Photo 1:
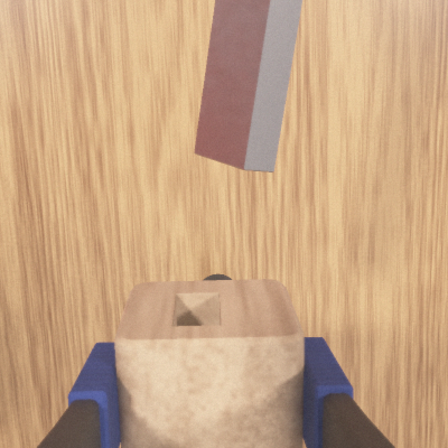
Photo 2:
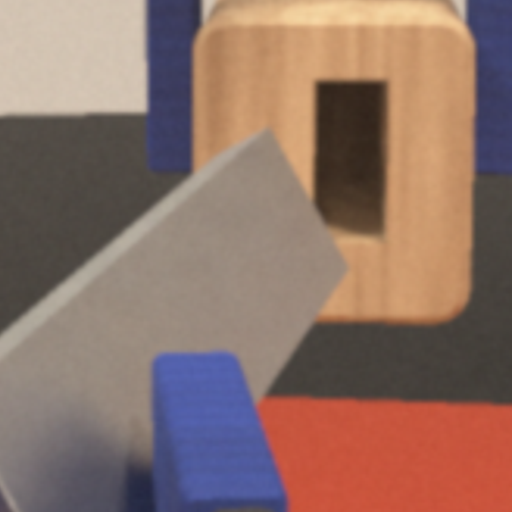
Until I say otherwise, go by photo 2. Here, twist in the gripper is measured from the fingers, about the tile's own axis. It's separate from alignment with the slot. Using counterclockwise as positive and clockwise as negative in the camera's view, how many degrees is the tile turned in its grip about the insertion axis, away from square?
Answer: +30°

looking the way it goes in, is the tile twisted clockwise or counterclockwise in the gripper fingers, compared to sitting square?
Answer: counterclockwise

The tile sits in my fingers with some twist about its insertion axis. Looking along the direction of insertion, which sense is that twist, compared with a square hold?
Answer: Counterclockwise

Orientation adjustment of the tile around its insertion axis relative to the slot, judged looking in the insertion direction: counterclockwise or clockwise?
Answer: clockwise

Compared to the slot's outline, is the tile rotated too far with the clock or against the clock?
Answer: against

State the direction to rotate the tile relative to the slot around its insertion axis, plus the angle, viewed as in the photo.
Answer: clockwise, 30°

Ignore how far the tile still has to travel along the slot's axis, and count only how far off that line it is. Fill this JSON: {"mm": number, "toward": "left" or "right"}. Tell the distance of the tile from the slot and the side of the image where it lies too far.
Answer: {"mm": 6.7, "toward": "left"}

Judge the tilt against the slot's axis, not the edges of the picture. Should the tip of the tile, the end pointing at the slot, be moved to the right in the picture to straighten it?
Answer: No

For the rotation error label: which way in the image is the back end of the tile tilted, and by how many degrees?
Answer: Left, 10°
